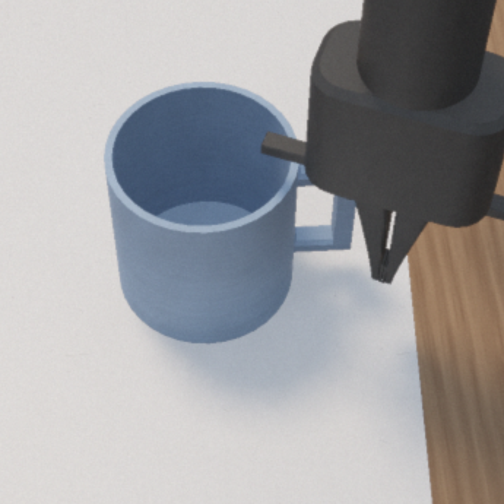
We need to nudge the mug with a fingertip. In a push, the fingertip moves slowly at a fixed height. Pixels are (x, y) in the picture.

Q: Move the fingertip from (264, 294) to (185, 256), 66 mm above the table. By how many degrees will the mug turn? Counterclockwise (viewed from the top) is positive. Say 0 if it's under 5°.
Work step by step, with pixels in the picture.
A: In the picture, it goes mostly left.
The center of mass is at (216, 223). Projected to the push's height, it's at (216, 187).
The push's line passes below the center of mass.
Pushing left, below the center of mass, turns it clockwise.
Answer: -23
